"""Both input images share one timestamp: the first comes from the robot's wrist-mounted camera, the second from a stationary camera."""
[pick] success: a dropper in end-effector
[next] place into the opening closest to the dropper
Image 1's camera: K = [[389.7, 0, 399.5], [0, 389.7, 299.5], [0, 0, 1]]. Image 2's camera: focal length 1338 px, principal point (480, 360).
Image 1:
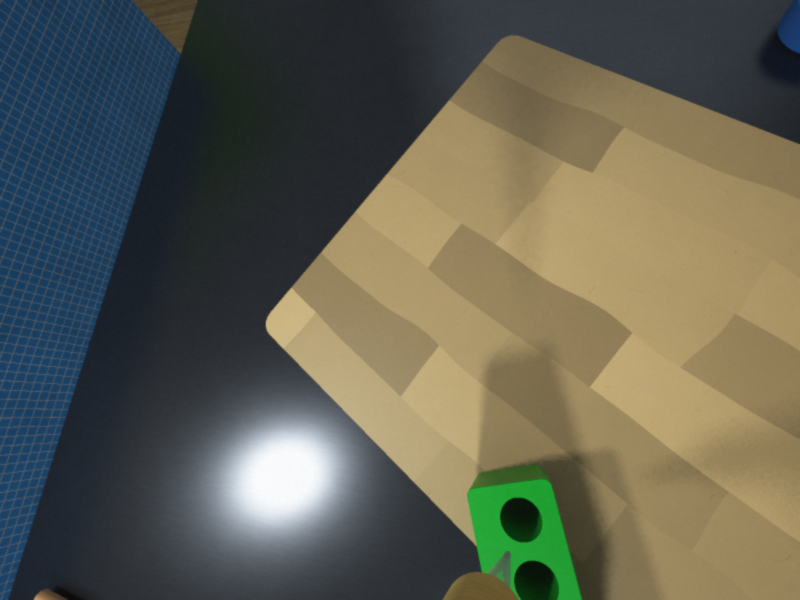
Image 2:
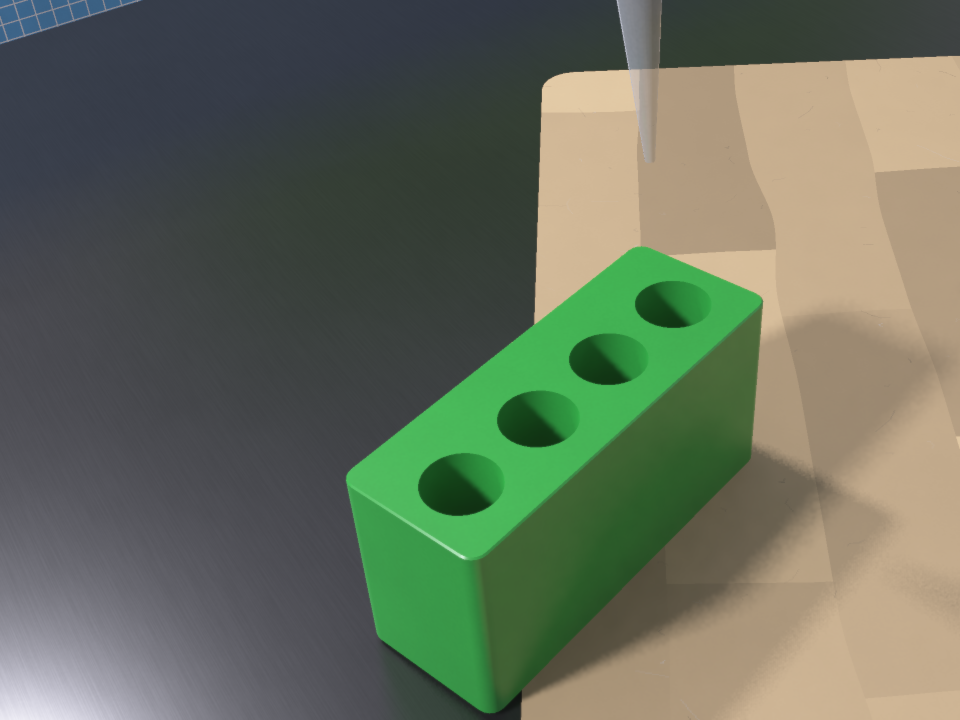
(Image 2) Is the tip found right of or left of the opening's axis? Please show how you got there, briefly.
Tip at (650, 160), opening at (673, 303)
Gap along the axis ≈ 40.2 mm
Pushed straight in, it lands at (649, 298)
Its miss has a component of 24.2 px left
Scale that way ≈ 4.07 px/mm
Offset = 24.2 / 4.07 = 5.9 mm
Answer: left
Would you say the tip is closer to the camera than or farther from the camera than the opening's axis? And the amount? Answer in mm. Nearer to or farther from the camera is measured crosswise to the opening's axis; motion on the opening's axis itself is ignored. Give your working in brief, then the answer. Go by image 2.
Image 2: tip at (650, 160), opening at (673, 303)
Image 1: tip at (507, 554), opening at (520, 519)
Let g be the gap along the axis, d the offset away from image 2's camera, and s the offset to the right in image 2
s ≈ -6.0 mm
In image 2 it looks 32.8 mm out along the axis: 0.78 g + 0.62 d + 0.01 s = 32.8
In image 1 it looks 11.6 mm out along the axis: 0.22 g - 0.69 d - 0.69 s = 11.6
Solving: g = 40.5 mm, d = 2.1 mm
Answer: farther, 2.1 mm
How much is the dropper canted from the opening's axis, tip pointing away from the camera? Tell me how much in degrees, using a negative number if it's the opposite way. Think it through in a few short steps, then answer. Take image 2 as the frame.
If it were straight, the dropper would be seen about 58° from end-on
It's seen about 62° from end-on
Its back end leans 62 - 58 = 4° farther from the camera, so its tip points closer to the camera
Answer: -4
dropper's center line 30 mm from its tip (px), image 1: (496, 586)
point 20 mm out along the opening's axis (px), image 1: (521, 531)
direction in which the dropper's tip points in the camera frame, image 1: [0.36, 0.26, 0.89]
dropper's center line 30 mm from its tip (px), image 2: (641, 37)
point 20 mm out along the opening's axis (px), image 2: (674, 237)
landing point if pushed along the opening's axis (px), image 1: (508, 525)
